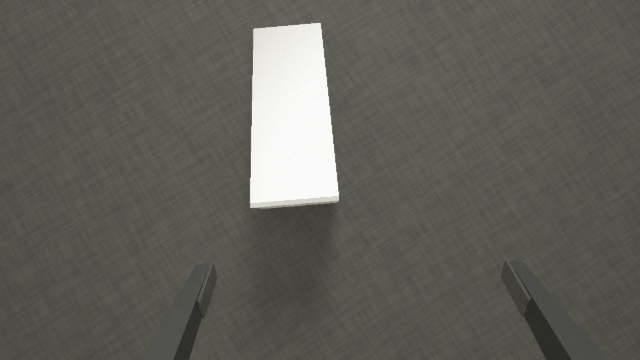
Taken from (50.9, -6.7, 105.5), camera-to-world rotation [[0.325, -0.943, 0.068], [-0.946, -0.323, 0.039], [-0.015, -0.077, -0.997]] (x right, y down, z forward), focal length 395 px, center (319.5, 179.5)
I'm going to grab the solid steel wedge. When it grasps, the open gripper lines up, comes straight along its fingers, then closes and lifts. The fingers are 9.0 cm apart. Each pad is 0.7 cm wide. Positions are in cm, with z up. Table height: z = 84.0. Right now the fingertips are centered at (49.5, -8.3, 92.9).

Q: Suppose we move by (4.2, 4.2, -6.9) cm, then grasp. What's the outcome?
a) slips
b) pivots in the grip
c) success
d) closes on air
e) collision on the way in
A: c
